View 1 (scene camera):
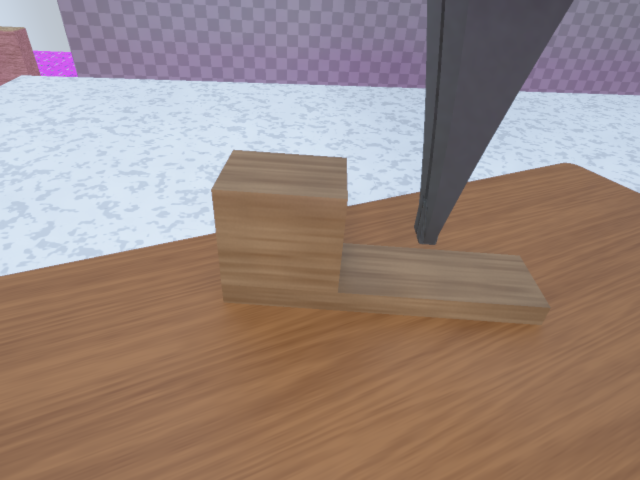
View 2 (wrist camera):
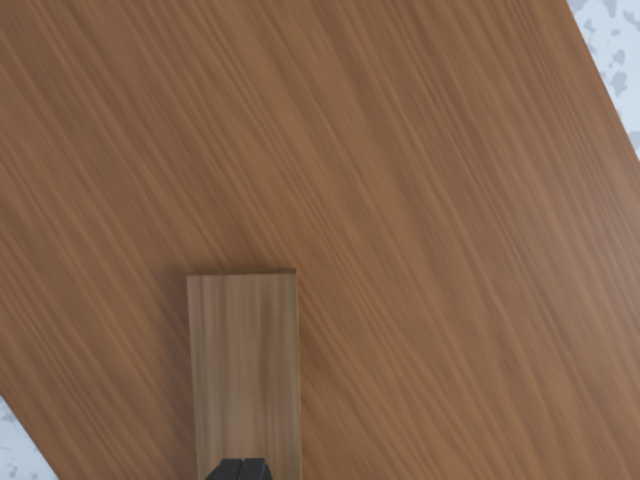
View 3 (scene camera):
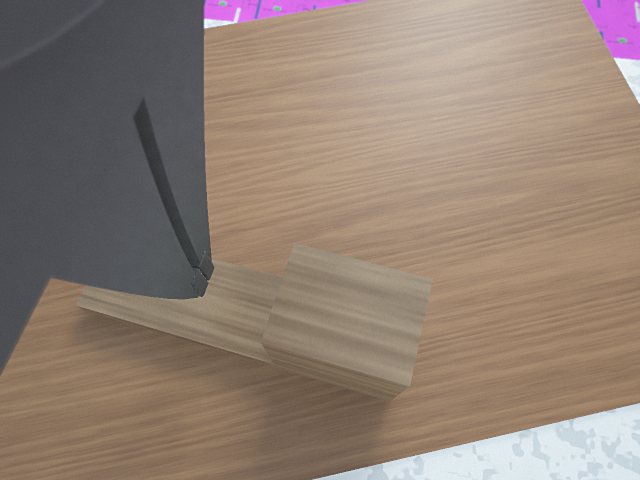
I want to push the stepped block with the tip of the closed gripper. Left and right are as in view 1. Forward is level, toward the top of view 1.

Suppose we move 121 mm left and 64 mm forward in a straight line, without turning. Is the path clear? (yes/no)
no
